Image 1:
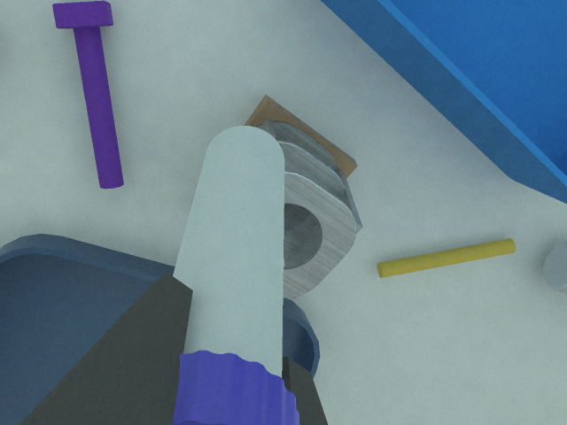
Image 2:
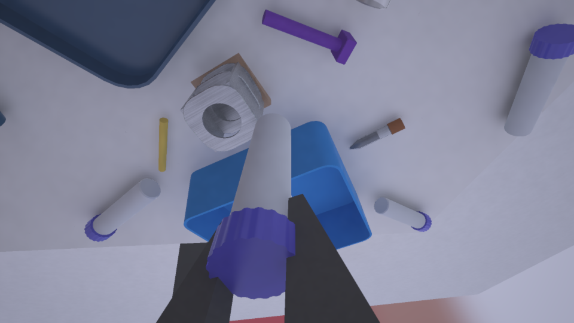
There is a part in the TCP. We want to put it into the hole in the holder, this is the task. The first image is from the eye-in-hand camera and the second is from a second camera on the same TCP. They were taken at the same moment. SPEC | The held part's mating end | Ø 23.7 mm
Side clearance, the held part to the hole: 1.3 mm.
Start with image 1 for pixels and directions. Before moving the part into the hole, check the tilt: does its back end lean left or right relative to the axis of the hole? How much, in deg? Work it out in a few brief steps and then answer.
Leading end at [245, 160]
50 mm back along its center line: [231, 259]
If it were straight, that would be at [244, 247]
The difference has a component of 13.4 px left
At about 4.41 px/mm, that's 13.4 / 4.41 = 3.0 mm
Its back end leans asin(3.0 / 50) = 3° that way, so its leading end points right
Final answer: left, 3°

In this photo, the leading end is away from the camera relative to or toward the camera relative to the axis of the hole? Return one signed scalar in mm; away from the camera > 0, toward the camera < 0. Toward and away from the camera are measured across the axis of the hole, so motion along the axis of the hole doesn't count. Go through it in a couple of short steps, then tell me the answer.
Image 1: leading end at [245, 160], hole at [284, 237]
Image 2: leading end at [272, 129], hole at [222, 121]
Let g be the gap along the axis, d the offset away from image 1's camera, and s the offset to the right in image 1
s ≈ -11.0 mm
In image 1 it looks -24.1 mm out along the axis: 0.51 g + 0.86 d + 0.05 s = -24.1
In image 2 it looks 31.7 mm across the axis (right is positive): -1.0 d + 0.07 s = 31.7
Solving: g = 8.6 mm, d = -32.5 mm
Final answer: -32.5

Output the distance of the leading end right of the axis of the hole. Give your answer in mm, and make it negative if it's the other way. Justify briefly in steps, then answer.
Leading end at [245, 160], hole at [284, 237]
Gap along the axis ≈ 8.9 mm
Pushed straight in, it lands at [245, 149]
Its miss has a component of 33.8 px left
Scale that way ≈ 3.06 px/mm
Offset = 33.8 / 3.06 = 11.0 mm
Final answer: -11.0

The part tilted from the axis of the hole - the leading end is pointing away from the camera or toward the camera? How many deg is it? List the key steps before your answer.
If it were straight, the part would be seen about 23° from end-on
It's seen about 27° from end-on
Its back end leans 27 - 23 = 4° away from the camera, so its leading end points toward the camera
Final answer: toward, 4°

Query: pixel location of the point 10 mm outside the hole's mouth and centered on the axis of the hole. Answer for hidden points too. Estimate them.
[285, 253]

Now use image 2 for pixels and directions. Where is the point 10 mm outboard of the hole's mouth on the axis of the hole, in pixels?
[219, 128]

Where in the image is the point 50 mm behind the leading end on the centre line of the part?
[267, 171]

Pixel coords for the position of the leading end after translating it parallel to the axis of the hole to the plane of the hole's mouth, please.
[273, 123]

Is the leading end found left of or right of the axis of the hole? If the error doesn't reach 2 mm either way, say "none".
right

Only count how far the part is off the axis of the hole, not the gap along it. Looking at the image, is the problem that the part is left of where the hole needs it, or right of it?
It's right of it.

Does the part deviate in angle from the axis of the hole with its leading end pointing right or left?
right
